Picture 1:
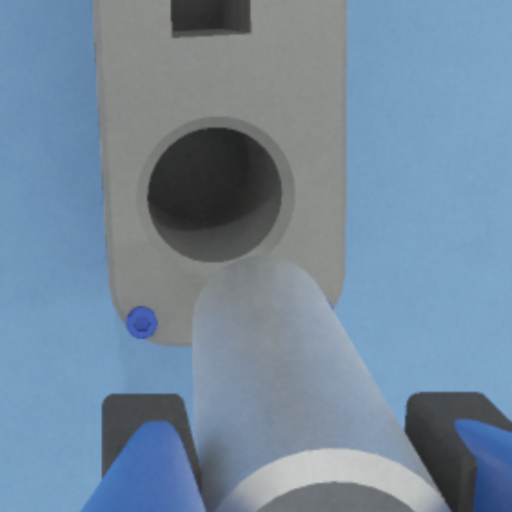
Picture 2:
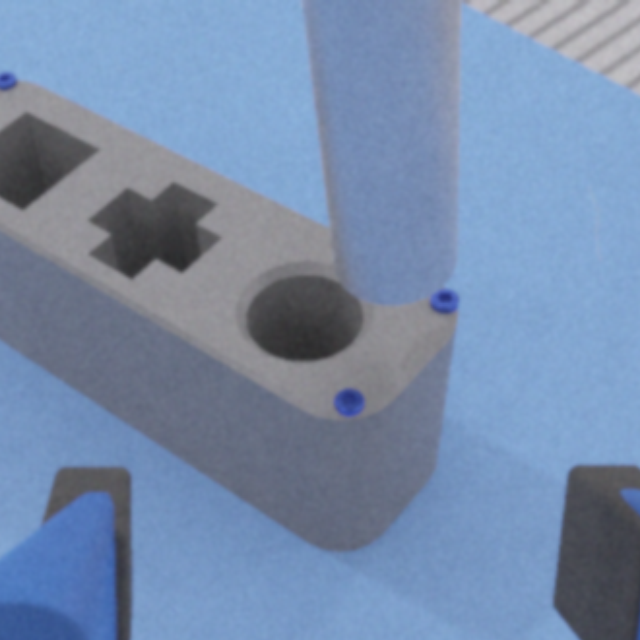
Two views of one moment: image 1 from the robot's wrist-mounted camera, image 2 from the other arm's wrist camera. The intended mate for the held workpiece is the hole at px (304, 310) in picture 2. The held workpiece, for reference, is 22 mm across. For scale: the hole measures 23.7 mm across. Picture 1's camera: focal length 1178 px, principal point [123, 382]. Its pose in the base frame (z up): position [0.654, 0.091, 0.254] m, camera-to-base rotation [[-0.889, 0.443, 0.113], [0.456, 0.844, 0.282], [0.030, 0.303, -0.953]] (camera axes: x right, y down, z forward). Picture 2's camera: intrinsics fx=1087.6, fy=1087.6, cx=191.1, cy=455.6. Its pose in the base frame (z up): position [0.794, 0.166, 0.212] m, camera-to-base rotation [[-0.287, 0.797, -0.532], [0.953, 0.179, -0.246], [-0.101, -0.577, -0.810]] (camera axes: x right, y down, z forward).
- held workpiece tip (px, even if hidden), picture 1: [259, 321]
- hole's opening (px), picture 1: [215, 197]
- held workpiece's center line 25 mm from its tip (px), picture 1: [269, 357]
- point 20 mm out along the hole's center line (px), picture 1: [229, 217]
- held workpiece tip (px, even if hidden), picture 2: [395, 266]
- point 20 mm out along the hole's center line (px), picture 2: [302, 236]
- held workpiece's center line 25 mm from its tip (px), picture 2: [389, 160]
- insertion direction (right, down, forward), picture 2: [0.10, 0.58, 0.81]
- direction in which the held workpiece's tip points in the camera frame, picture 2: [0.19, 0.55, 0.82]
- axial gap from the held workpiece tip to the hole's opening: 18.4 mm
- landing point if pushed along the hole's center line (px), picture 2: [390, 334]
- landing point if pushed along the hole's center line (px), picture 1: [245, 294]

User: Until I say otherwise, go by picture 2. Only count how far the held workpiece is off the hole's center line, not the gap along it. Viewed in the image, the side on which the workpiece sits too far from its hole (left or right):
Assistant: Right

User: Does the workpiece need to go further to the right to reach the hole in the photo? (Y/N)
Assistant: N

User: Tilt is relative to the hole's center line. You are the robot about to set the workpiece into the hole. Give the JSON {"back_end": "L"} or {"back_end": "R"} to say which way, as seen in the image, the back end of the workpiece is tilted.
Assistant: {"back_end": "L"}

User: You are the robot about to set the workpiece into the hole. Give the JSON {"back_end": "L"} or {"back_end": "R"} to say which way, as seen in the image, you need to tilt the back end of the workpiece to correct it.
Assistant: {"back_end": "R"}

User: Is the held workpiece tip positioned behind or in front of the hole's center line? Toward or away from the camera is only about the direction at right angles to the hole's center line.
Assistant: in front

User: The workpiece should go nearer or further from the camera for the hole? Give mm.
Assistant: Further, 6.3 mm.

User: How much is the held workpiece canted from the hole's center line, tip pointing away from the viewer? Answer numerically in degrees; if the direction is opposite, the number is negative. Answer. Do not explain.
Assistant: +2

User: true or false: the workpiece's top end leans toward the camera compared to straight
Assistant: true

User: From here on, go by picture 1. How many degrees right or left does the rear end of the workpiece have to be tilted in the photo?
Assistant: 5° right.

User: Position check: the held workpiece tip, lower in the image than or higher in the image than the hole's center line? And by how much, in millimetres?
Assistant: 17.2 mm lower
